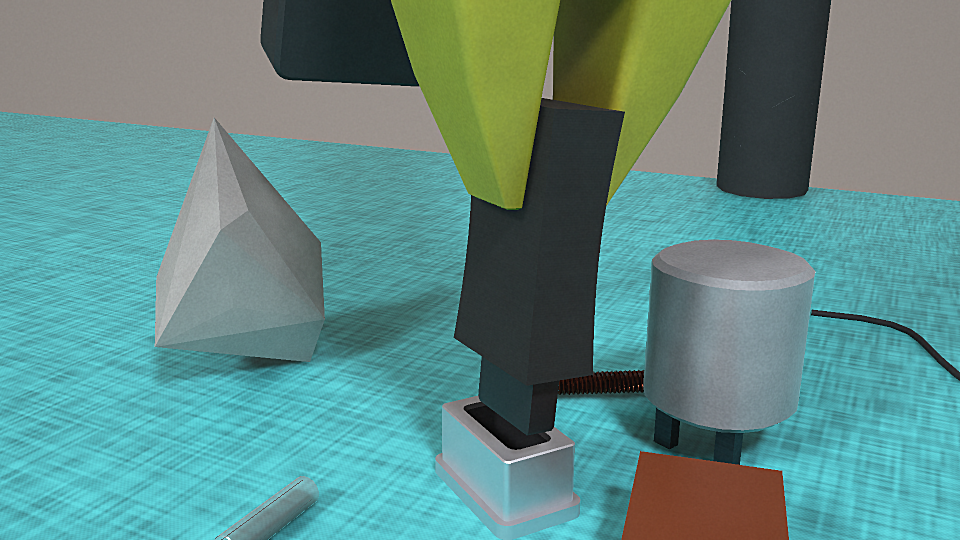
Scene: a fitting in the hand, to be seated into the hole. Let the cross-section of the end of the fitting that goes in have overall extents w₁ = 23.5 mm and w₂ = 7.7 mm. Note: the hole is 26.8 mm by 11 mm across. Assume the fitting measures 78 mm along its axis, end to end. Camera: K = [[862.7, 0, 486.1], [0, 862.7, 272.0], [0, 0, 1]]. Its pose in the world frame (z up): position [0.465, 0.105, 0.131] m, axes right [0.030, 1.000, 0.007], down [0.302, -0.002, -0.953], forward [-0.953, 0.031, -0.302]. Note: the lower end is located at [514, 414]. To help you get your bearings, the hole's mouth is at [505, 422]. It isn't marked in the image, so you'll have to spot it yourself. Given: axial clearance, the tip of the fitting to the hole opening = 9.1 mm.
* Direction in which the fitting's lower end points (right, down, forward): [-0.08, 0.96, 0.25]
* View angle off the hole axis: 63°
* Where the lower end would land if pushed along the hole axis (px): [513, 446]
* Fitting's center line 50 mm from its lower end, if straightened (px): [518, 223]
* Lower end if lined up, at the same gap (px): [506, 392]
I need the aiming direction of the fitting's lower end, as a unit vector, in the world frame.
[0.05, -0.08, -1.00]
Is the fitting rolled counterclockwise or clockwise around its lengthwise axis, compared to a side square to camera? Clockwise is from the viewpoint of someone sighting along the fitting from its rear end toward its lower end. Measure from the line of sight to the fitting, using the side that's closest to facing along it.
Counterclockwise
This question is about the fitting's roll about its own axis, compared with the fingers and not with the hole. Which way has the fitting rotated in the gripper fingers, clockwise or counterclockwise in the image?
Counterclockwise
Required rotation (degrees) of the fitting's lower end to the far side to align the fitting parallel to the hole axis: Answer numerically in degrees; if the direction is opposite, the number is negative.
3
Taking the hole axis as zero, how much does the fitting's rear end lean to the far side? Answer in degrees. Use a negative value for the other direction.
3
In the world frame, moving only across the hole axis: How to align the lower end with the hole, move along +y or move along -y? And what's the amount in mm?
-y, 1.4 mm
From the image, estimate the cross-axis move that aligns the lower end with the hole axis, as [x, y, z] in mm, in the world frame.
[-13.3, -1.4, 0.0]
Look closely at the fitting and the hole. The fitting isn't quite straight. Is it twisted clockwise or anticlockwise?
anticlockwise
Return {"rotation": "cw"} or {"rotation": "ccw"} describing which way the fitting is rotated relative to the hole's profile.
{"rotation": "ccw"}
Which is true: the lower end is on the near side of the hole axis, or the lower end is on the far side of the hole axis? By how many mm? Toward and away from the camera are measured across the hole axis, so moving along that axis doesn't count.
Near side, 13.2 mm
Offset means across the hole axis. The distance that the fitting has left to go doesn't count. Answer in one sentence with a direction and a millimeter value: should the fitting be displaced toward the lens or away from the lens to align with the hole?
It should be displaced 13.2 mm away from the lens.
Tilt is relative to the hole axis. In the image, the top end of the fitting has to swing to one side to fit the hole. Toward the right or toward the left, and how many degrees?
Toward the left, 4°
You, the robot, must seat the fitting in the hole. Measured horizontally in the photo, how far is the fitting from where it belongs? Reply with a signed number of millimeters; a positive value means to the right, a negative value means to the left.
+2.3 mm
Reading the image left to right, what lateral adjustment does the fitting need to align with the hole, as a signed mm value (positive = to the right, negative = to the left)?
-2.3 mm
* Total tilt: 5°
